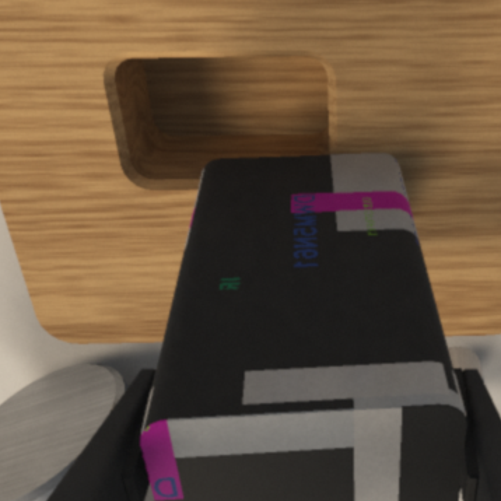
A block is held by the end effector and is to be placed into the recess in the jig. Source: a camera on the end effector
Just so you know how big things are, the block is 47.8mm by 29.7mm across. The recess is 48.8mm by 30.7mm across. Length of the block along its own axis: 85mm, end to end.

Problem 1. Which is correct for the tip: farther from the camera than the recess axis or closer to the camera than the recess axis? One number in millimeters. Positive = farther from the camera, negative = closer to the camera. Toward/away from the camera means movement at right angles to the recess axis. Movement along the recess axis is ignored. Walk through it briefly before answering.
Tip at (303, 209), recess at (225, 124)
Gap along the axis ≈ 2.6 mm
Pushed straight in, it lands at (304, 204)
Its miss has a component of 63.8 px farther from the camera
Scale that way ≈ 3.66 px/mm
Offset = 63.8 / 3.66 = 17.4 mm
Answer: 17.4

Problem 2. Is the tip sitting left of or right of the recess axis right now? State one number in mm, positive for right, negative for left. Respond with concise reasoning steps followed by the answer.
Tip at (303, 209), recess at (225, 124)
Gap along the axis ≈ 2.6 mm
Pushed straight in, it lands at (304, 204)
Its miss has a component of 91.5 px right
Scale that way ≈ 4.13 px/mm
Offset = 91.5 / 4.13 = 22.2 mm
Answer: 22.2

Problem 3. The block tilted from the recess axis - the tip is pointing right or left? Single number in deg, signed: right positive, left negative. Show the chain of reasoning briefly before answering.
Tip at (303, 209)
50 mm back along its center line: (306, 336)
If it were straight, that would be at (294, 337)
The difference has a component of 11.4 px right
At about 5.15 px/mm, that's 11.4 / 5.15 = 2.2 mm
Its back end leans asin(2.2 / 50) = 3° that way, so its tip points left
Answer: -3

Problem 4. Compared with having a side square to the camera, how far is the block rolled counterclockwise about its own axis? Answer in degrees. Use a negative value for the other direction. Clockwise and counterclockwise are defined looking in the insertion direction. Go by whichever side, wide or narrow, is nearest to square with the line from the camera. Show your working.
Across its tip, its midline runs from (207, 213) to (398, 205)
Square to the camera, that would run from (207, 210) to (398, 208)
So it's rolled about 2° counterclockwise
Answer: 2

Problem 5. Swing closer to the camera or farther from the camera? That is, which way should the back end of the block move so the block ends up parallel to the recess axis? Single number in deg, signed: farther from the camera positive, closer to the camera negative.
1
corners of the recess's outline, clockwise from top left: (108, 61), (326, 58), (330, 180), (132, 183)
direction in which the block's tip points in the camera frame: [-0.08, -0.56, 0.83]
